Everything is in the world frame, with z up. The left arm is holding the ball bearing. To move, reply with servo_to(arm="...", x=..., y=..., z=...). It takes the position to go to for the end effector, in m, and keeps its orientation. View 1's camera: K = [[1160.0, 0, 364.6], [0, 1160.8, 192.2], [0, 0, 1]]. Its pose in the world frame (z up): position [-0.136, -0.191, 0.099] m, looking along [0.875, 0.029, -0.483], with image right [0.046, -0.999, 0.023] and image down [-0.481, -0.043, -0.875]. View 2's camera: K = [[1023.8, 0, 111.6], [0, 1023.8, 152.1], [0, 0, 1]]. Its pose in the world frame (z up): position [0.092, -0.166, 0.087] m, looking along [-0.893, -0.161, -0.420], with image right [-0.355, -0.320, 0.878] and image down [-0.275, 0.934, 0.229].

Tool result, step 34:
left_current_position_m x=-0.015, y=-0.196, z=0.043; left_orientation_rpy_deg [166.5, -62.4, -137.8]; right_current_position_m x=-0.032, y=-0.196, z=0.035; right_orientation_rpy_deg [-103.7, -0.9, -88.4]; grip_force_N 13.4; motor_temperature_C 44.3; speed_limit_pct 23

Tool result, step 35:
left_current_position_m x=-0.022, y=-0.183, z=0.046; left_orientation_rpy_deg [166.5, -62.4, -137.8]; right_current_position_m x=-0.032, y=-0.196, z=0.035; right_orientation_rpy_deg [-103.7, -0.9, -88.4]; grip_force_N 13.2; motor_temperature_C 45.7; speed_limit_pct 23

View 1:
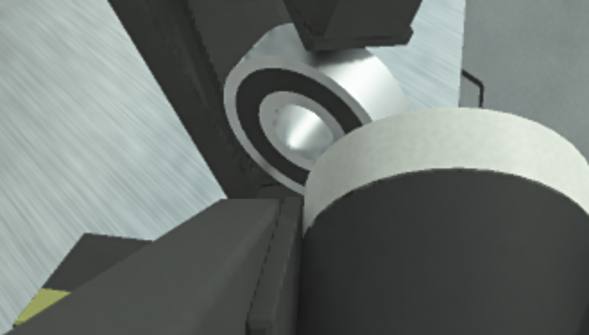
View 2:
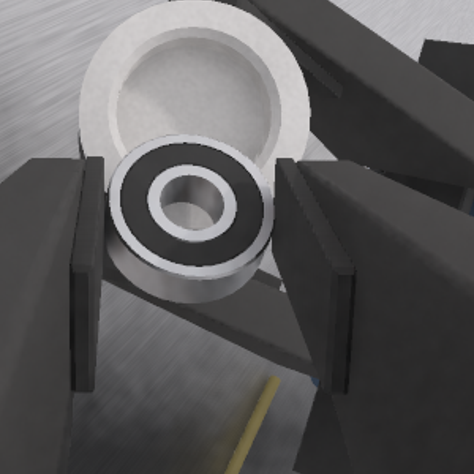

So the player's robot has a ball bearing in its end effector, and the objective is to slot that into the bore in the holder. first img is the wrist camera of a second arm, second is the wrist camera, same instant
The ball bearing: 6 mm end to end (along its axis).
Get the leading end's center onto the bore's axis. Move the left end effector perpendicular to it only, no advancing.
servo_to(arm="left", x=-0.020, y=-0.198, z=0.044)
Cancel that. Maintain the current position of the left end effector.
servo_to(arm="left", x=-0.022, y=-0.183, z=0.046)
